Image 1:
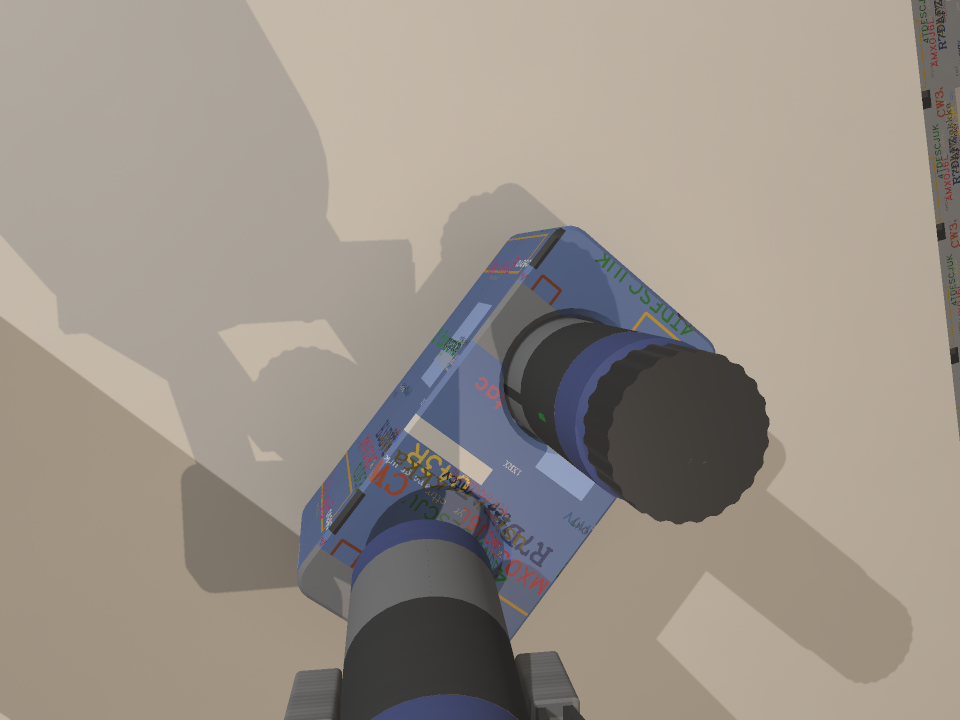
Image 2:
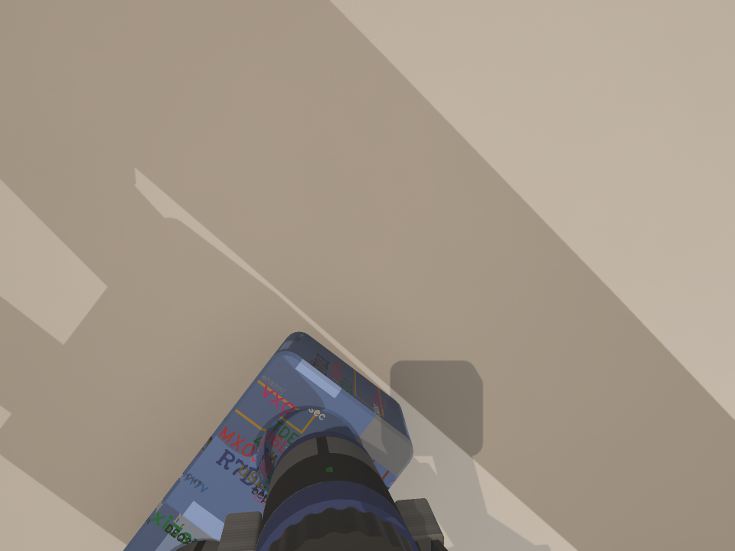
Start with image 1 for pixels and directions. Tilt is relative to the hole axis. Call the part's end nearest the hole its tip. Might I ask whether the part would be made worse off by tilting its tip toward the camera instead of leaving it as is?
Yes

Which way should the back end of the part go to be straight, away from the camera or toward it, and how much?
Toward the camera, 6 degrees.

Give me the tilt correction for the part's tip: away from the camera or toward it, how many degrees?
Away from the camera, 6°

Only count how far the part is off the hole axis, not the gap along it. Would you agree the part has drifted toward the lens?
Yes

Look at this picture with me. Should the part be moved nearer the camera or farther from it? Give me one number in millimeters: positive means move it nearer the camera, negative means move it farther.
-3.5 mm

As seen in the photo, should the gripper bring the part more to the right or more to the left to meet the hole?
It should bring it more to the right.

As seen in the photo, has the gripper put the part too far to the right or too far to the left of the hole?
It has put it too far to the left.

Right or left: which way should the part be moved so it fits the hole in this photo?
right

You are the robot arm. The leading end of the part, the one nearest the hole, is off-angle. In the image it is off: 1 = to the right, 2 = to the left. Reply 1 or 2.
1

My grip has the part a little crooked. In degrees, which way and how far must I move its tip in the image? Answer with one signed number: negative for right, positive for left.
8°

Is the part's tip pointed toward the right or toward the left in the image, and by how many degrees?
Toward the right, 8°
